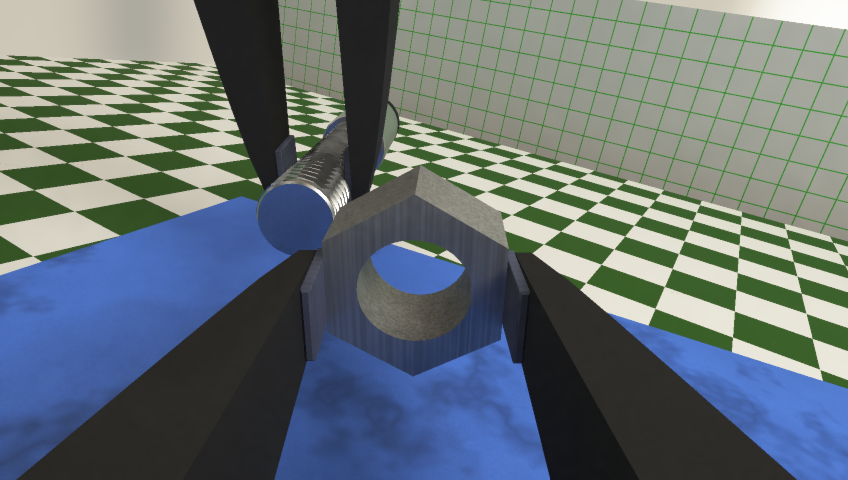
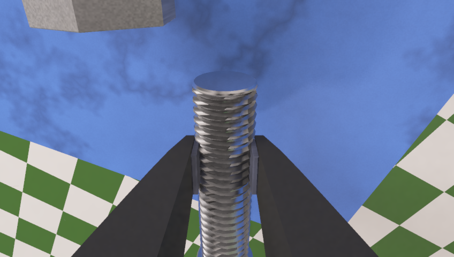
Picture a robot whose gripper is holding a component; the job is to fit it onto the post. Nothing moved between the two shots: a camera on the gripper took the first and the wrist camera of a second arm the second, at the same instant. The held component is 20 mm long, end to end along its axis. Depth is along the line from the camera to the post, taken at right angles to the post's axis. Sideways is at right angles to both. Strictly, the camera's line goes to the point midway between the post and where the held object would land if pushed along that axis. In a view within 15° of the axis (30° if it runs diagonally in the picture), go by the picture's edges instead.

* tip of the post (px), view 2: x=224, y=80
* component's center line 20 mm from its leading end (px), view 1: x=414, y=291
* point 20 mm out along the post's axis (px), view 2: x=224, y=20
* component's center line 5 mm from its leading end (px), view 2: x=107, y=5
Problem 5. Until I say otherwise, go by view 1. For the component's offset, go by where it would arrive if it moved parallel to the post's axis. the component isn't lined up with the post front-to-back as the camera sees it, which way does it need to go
back, away from the camera
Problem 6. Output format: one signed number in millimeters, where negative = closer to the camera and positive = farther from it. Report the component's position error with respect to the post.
-16
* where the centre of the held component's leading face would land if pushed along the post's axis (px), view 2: x=120, y=80
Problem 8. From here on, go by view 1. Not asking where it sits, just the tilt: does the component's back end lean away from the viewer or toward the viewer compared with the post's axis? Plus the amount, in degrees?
away, 1°
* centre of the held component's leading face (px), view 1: x=419, y=251
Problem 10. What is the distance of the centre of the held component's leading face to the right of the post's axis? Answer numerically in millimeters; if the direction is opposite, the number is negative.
33
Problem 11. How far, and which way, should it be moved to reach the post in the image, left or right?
33 mm left
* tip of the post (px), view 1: x=295, y=220
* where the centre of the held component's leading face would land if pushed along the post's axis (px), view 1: x=423, y=223
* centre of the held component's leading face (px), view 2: x=110, y=22
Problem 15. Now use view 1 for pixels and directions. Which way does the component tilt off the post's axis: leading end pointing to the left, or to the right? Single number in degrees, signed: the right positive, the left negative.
-1
